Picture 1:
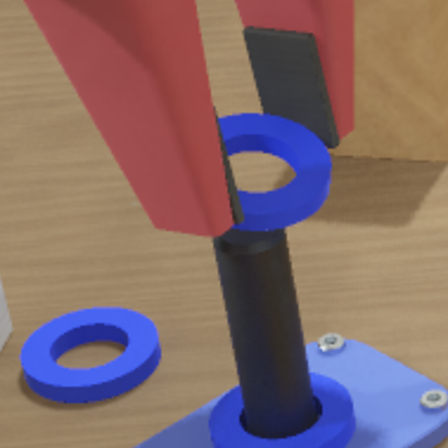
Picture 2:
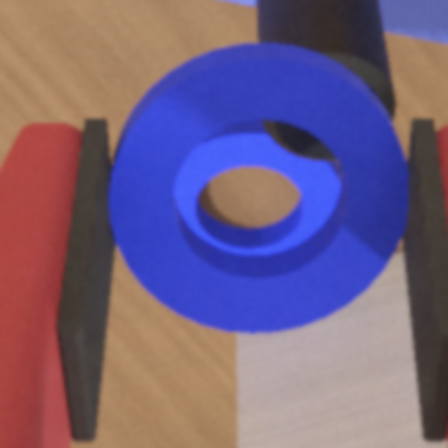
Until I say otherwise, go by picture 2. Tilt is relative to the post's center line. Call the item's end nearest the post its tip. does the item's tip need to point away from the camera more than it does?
no
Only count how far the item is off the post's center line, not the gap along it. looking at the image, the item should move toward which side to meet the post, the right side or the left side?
the right side
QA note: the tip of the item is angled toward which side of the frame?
Left
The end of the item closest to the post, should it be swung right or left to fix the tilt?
It should be swung right.
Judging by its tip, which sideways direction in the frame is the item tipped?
Left
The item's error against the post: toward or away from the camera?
Away
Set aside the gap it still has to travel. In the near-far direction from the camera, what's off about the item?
It's too far from the camera.
